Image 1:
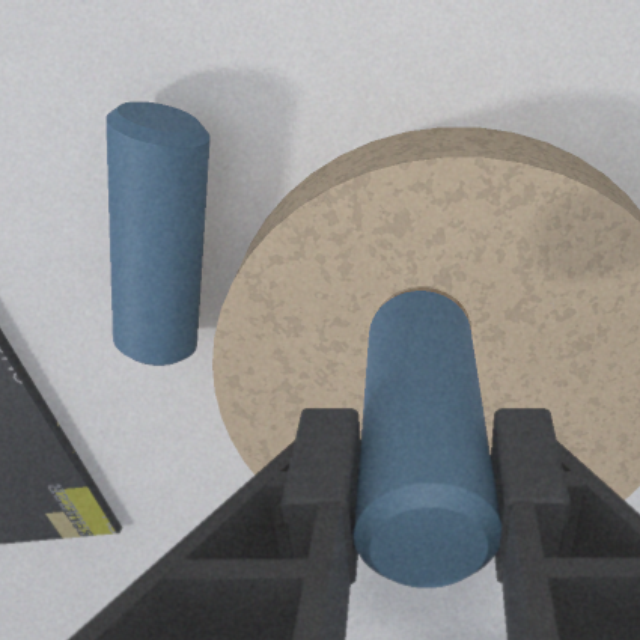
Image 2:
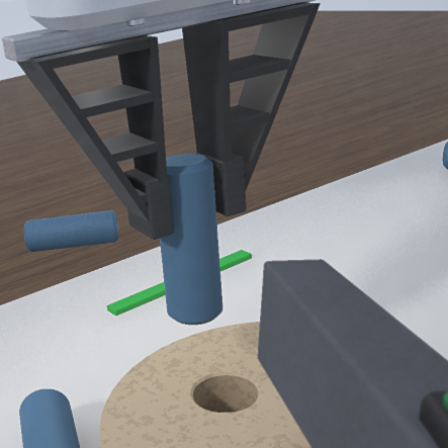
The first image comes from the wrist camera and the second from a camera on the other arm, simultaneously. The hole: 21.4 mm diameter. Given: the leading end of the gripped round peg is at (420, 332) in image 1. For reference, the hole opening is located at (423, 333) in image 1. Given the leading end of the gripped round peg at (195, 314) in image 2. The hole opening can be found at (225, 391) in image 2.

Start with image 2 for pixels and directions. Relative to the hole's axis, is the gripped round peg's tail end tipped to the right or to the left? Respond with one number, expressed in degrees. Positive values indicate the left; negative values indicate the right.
-1
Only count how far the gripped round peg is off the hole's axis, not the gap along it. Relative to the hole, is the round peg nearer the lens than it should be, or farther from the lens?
Farther
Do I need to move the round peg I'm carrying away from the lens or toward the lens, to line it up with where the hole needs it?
I need to move it toward the lens.
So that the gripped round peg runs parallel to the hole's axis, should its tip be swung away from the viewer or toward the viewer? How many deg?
Away, 2 degrees
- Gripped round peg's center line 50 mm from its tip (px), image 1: (428, 526)
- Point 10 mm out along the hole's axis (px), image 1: (423, 357)
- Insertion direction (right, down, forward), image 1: [-0.02, -0.65, 0.76]
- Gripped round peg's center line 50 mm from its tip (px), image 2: (183, 172)
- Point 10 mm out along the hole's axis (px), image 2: (222, 365)
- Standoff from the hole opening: 23.1 mm
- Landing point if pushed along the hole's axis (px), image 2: (201, 372)
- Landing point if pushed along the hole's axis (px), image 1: (420, 275)
